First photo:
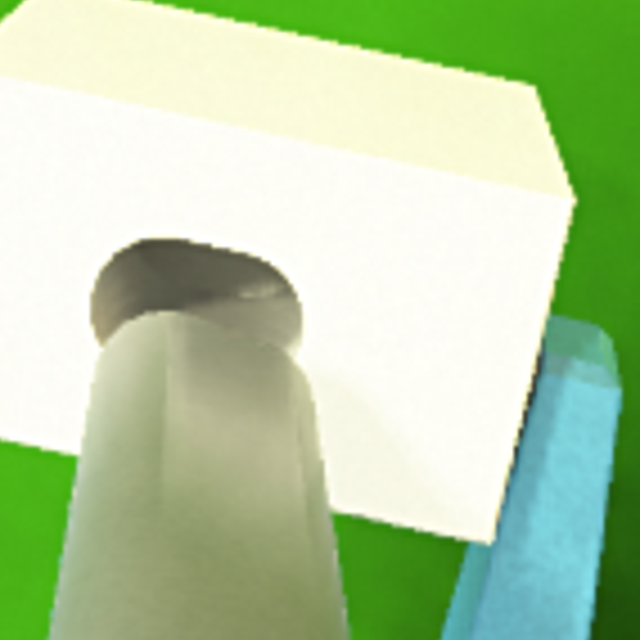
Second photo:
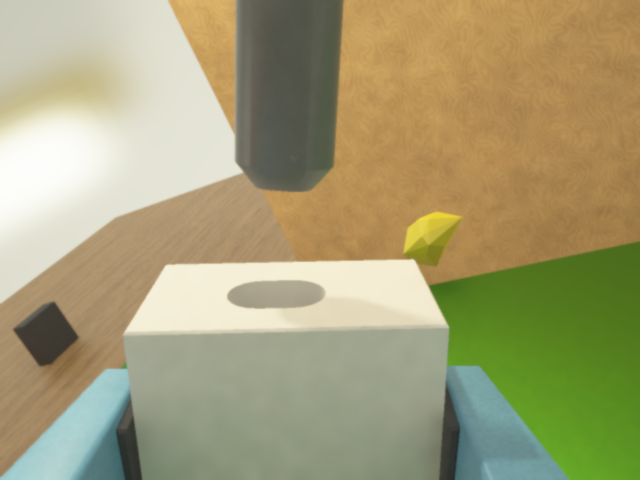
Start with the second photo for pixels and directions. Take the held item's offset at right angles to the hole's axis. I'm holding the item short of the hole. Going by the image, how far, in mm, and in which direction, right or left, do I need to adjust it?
1.9 mm, left
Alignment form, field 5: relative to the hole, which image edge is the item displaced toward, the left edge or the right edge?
Right edge
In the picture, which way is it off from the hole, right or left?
right
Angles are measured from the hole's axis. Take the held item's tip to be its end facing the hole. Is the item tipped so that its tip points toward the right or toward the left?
Its tip points toward the left.
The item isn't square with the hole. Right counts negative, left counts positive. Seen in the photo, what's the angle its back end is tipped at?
-4°
